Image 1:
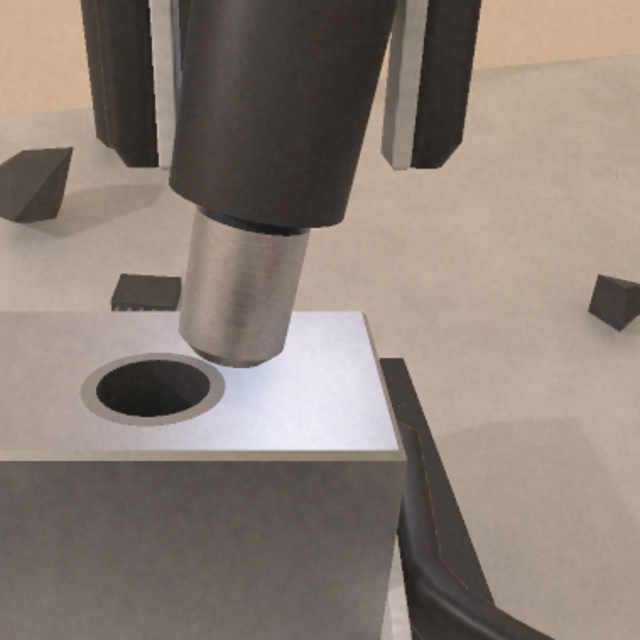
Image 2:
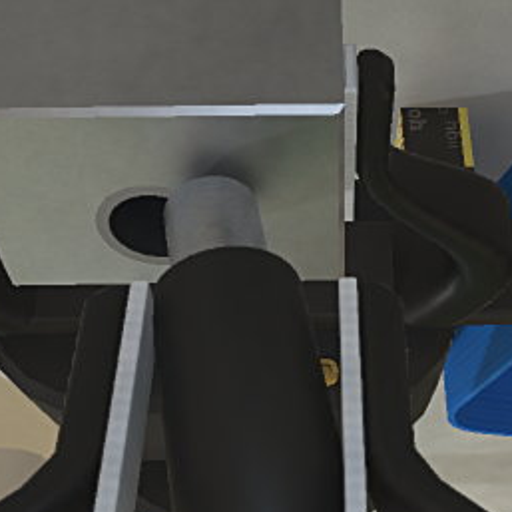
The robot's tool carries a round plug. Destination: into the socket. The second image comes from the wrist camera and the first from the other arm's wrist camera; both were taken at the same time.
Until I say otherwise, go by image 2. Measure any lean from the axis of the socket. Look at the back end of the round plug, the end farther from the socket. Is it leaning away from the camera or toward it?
Toward it
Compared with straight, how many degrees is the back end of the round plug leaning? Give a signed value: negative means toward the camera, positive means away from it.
-5.5°
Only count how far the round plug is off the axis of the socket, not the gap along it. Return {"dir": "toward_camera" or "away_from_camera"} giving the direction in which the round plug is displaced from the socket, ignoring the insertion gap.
{"dir": "toward_camera"}
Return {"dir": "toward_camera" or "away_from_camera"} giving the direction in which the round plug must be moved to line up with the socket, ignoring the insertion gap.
{"dir": "away_from_camera"}
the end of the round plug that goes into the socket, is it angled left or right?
left
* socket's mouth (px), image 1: (153, 387)
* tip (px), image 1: (228, 351)
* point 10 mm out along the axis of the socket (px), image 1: (144, 279)
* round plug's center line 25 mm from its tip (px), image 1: (285, 49)
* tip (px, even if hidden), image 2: (209, 203)
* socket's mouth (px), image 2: (155, 227)
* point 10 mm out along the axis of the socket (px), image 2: (146, 298)
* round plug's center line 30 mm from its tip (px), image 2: (251, 437)
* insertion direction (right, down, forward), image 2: [-0.03, -0.83, 0.56]
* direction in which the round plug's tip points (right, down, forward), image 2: [-0.22, -0.78, 0.59]
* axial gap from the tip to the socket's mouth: 1 mm
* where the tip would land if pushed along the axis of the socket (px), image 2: (210, 195)
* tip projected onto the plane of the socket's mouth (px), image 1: (228, 361)
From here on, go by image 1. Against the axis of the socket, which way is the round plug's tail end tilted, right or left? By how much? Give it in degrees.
right, 10.8°
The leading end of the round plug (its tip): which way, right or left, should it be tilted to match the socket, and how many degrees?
Right, 10.8°
